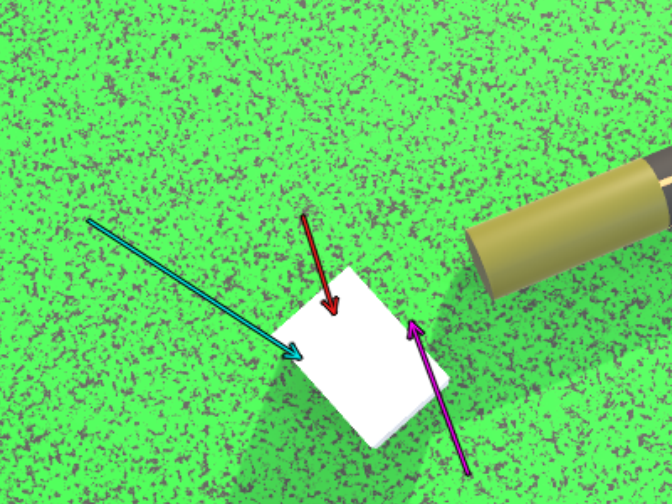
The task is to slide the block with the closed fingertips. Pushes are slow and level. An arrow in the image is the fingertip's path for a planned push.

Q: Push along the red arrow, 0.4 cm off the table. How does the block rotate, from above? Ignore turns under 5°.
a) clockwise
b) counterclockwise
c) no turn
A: c
